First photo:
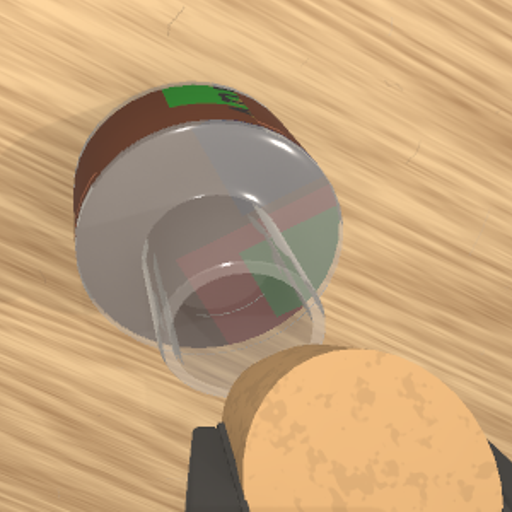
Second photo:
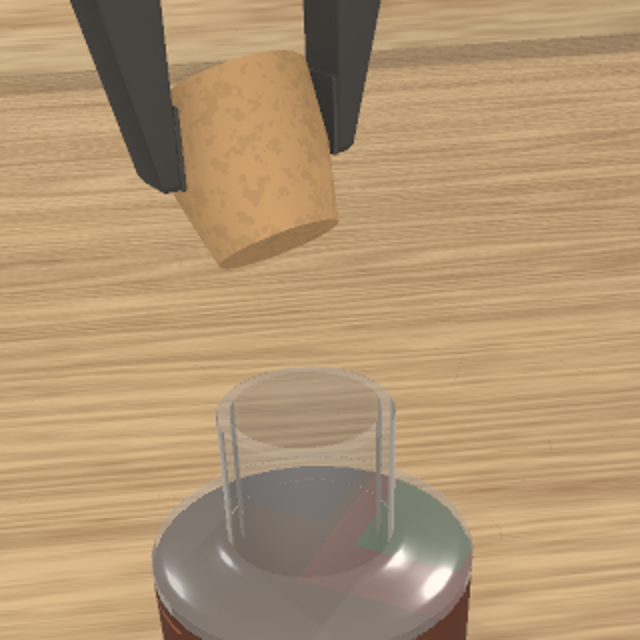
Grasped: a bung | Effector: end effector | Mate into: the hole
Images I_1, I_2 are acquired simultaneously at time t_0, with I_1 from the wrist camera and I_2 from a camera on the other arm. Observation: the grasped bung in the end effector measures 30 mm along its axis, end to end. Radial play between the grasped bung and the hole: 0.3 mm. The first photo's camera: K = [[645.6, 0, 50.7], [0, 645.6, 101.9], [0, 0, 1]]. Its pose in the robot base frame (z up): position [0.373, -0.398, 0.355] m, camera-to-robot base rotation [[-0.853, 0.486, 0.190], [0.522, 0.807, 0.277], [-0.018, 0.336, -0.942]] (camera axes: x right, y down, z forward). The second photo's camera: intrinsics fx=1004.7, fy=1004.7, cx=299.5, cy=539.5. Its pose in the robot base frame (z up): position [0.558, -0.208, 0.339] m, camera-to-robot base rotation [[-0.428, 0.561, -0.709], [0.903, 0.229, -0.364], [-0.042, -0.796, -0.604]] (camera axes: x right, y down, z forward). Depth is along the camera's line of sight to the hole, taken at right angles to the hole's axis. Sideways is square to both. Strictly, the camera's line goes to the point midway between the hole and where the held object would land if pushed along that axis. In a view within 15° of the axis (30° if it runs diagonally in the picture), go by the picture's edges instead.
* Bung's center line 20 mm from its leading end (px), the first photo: x=339, y=462
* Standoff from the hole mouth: 33.9 mm
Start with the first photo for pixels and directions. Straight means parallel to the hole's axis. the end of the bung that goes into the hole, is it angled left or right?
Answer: left
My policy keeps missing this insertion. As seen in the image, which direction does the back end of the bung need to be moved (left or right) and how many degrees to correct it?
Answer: Left, 12.6 degrees
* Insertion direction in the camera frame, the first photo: [0.02, -0.34, 0.94]
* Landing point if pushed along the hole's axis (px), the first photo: x=243, y=308
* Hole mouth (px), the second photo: x=305, y=407
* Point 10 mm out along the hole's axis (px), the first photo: x=253, y=364
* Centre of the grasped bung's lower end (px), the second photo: x=278, y=244
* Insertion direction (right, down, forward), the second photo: [0.04, 0.80, 0.60]
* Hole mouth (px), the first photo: x=241, y=333
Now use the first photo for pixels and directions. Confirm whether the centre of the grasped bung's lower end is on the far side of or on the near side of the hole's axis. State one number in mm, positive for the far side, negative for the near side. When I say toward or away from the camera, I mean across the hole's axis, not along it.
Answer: -6.4
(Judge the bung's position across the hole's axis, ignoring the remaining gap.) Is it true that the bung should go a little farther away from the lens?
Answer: Yes
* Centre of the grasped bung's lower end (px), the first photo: x=293, y=430
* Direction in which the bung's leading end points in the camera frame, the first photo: [0.02, 0.25, 0.97]
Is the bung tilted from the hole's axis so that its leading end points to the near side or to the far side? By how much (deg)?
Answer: 32.0 degrees to the far side
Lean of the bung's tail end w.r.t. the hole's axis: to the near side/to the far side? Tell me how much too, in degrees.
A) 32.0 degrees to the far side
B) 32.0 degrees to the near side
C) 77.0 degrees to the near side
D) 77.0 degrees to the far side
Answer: B
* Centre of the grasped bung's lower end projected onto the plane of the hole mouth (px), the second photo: x=287, y=395
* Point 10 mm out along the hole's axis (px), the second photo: x=303, y=365
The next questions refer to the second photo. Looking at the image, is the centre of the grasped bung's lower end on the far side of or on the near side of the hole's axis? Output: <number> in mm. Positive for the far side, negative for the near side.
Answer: 5.7
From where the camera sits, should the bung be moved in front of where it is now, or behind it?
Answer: in front
